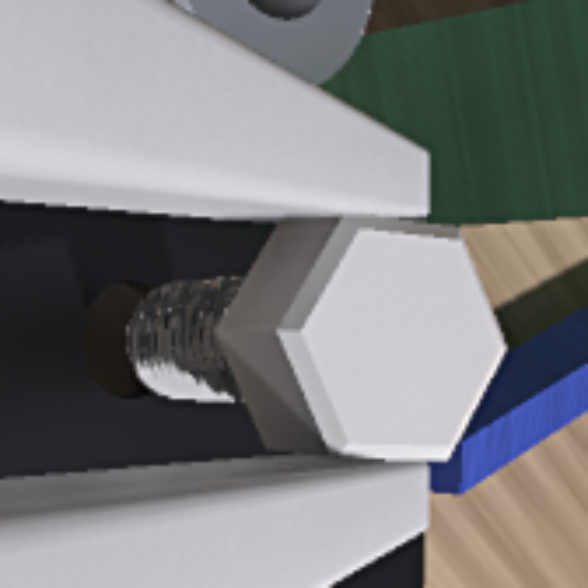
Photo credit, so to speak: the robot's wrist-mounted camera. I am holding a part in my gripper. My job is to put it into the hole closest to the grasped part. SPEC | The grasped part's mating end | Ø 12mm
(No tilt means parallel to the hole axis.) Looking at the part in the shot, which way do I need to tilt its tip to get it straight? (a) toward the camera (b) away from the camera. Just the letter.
a
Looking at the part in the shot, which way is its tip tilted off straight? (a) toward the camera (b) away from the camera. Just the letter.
b
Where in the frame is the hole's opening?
(130, 340)
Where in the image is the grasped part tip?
(178, 340)
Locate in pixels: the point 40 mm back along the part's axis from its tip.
(402, 339)
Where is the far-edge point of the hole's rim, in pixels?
(177, 340)
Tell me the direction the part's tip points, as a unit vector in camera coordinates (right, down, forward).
[-0.51, 0.00, 0.86]
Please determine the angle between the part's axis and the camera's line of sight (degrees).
25.6°
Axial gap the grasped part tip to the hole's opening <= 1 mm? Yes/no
No
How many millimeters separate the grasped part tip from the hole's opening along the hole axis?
7.8 mm
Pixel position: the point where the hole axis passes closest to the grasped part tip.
(177, 340)
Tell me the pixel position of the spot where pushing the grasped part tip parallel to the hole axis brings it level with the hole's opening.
(132, 340)
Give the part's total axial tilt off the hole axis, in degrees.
12.8°
